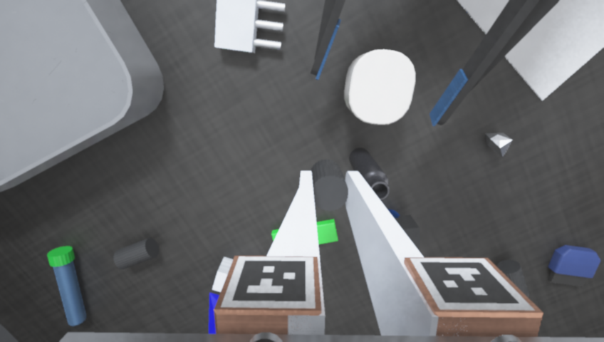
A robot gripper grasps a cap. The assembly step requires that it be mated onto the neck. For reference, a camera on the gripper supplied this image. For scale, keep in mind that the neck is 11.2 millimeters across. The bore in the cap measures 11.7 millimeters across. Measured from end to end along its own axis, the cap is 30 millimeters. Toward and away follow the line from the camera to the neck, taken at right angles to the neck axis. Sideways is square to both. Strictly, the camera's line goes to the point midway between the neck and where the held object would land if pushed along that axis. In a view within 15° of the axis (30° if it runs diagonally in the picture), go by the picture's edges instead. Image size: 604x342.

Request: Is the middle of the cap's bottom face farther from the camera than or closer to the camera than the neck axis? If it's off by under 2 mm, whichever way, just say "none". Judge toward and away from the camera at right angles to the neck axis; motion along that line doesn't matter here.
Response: Closer
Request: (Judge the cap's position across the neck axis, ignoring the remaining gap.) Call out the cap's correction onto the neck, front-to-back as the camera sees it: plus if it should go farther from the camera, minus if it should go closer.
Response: +22.0 mm
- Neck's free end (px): (379, 191)
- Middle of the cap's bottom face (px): (325, 174)
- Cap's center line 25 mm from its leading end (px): (329, 190)
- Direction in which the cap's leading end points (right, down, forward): [0.01, -0.28, 0.96]
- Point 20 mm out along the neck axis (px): (388, 205)
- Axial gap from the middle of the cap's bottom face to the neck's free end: 3.5 mm
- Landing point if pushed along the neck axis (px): (325, 172)
